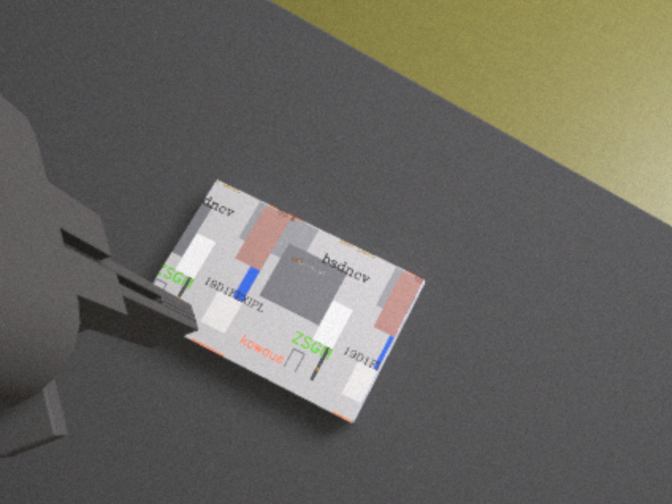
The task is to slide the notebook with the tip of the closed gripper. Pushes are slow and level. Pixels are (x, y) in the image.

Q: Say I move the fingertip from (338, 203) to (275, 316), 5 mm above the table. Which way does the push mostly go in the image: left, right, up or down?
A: down

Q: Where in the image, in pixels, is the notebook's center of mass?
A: (283, 297)

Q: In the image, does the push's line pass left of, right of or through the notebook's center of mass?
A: Through it

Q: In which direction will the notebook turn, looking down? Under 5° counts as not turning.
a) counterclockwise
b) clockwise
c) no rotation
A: c
